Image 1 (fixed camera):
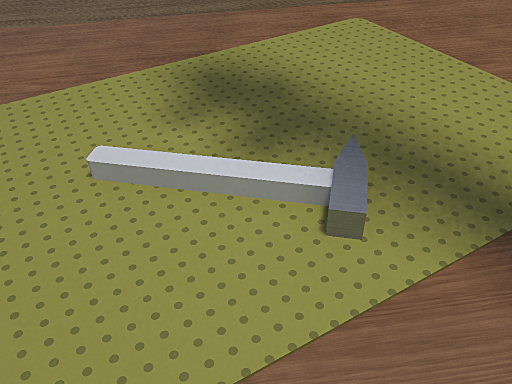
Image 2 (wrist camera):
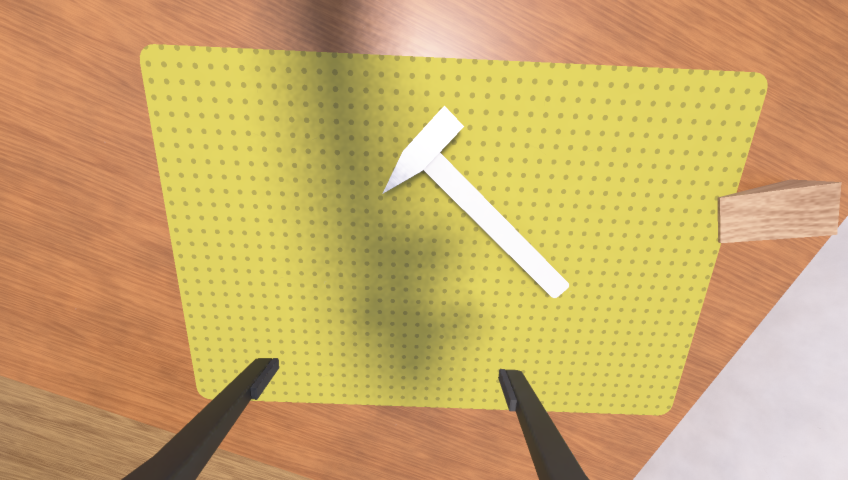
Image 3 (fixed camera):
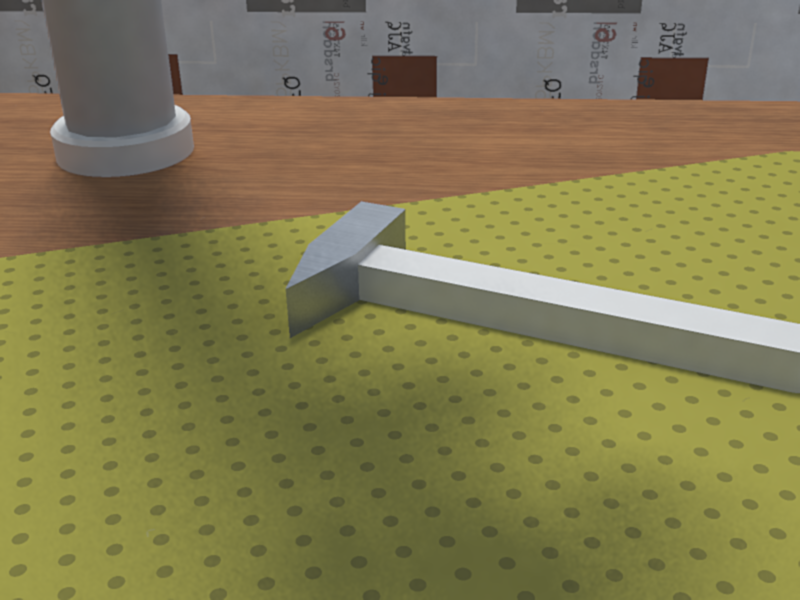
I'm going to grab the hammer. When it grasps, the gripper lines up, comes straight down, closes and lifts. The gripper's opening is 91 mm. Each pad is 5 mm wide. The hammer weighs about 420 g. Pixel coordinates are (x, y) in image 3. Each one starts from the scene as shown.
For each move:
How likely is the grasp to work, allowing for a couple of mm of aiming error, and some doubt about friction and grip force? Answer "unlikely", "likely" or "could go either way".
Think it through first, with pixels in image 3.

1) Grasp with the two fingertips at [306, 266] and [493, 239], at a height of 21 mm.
Way in: a finger hits the hammer at [304, 258].
Answer: unlikely

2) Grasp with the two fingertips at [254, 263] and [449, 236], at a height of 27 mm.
Way in: clear.
Between the pads: nothing. They close 3 mm short of it.
Answer: unlikely
